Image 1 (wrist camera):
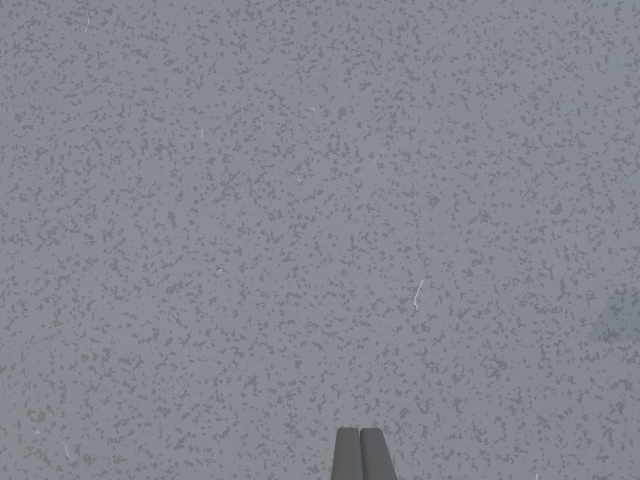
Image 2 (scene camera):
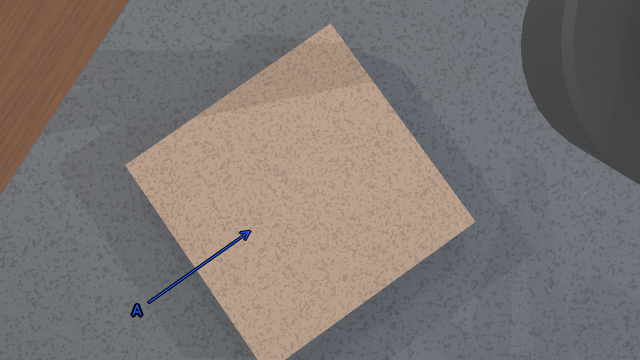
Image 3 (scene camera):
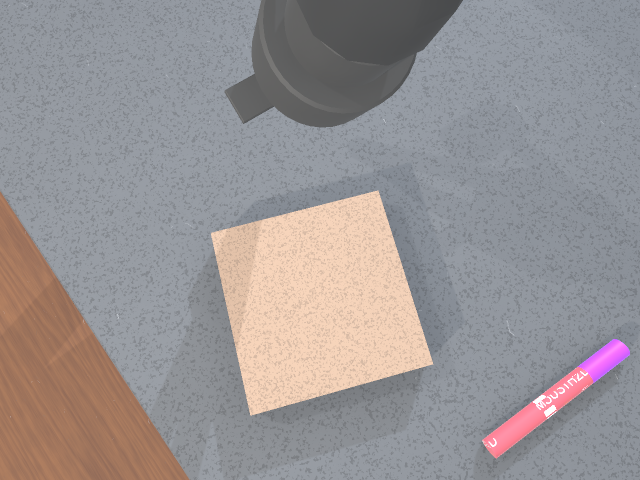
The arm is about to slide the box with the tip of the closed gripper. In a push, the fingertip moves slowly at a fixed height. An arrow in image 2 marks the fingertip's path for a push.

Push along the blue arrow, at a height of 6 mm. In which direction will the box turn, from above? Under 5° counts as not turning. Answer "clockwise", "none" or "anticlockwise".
none
